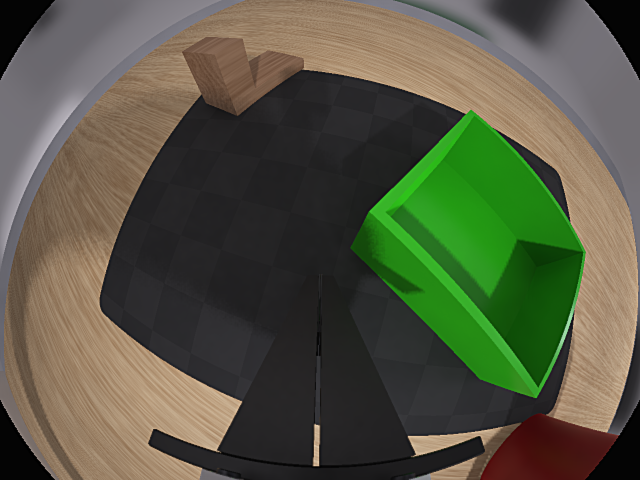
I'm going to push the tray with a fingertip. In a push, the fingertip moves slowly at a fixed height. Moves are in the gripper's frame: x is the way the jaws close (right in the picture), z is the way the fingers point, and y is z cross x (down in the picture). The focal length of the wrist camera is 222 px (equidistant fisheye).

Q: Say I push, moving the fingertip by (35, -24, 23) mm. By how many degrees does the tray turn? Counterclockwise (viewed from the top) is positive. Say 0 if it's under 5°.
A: -15

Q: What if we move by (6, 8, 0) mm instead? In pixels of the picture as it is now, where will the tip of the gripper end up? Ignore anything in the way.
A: (332, 299)
